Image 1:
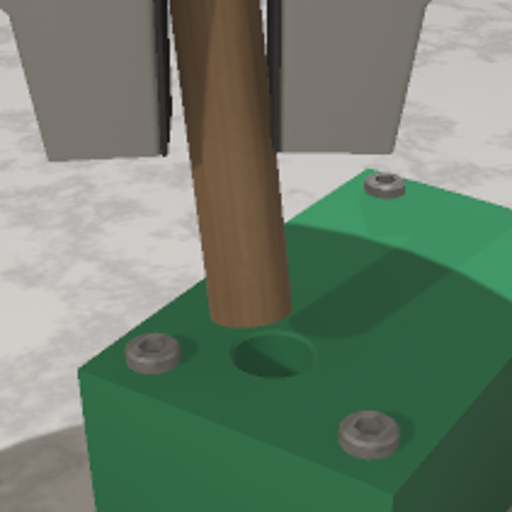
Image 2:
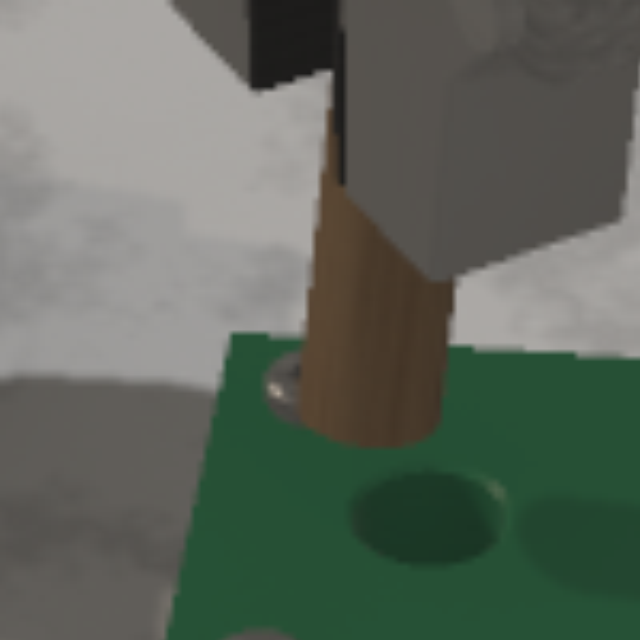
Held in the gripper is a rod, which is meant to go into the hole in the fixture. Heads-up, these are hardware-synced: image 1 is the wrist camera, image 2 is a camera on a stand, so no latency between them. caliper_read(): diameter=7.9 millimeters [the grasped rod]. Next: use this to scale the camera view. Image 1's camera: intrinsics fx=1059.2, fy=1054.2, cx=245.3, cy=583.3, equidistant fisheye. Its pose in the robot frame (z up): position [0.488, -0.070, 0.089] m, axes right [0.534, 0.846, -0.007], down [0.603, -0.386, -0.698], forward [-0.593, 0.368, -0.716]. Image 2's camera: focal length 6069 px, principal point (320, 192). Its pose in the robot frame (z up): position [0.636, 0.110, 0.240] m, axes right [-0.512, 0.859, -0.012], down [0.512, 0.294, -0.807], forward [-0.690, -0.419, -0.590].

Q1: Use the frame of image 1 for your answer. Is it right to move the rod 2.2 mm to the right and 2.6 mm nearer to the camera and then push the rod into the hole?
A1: No. That move goes the wrong way. Tilt the rod's top 6° to the right and 10° nearer to the camera, pivoting on its tip. Shift the rod 2.2 mm to the right and 2.6 mm further from the camera. Then slide it straight in.
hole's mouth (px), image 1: (273, 353)
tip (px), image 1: (251, 312)
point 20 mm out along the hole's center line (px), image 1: (275, 173)
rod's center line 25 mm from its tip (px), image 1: (221, 56)
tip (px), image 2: (368, 412)
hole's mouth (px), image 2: (430, 513)
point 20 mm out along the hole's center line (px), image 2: (429, 220)
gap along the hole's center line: 6.5 mm
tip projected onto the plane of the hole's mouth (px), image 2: (369, 505)
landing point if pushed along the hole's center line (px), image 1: (251, 367)
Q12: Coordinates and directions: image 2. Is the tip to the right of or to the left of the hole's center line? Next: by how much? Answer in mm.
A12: left, 3.3 mm
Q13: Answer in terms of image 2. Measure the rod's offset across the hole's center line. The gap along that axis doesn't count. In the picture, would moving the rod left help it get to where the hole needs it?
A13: No
